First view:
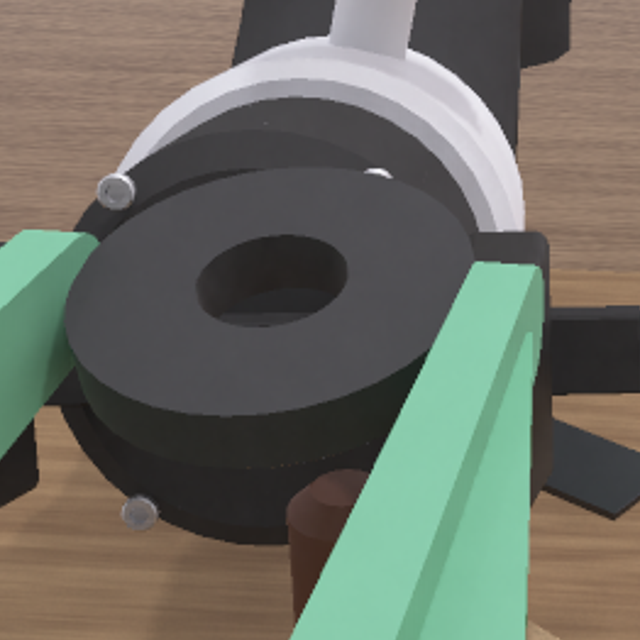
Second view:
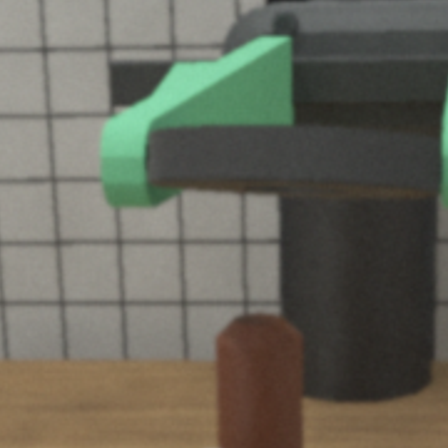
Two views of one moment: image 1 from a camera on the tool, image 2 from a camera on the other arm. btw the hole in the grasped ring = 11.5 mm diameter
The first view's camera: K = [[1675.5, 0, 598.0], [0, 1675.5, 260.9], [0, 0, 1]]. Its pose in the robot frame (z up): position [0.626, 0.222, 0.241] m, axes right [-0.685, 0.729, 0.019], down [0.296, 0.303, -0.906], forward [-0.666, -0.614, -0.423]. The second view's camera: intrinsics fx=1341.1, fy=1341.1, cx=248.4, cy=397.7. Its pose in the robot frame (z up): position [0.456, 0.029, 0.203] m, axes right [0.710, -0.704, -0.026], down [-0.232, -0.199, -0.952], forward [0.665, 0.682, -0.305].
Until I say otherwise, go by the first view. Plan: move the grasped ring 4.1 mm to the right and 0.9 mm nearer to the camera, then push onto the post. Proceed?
No. Tilt the grasped ring's back end 5 deg to the right and 11 deg further from the camera, pivoting on its bottom. Then make that move, and push it straight on.
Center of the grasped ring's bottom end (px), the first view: x=282, y=333
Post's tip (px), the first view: x=344, y=487
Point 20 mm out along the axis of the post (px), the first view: x=332, y=263
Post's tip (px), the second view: x=257, y=319
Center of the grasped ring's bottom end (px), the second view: x=294, y=190
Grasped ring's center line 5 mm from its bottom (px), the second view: x=296, y=141
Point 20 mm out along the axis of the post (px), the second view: x=253, y=131
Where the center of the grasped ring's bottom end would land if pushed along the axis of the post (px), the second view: x=296, y=318
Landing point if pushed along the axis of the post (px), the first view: x=292, y=485
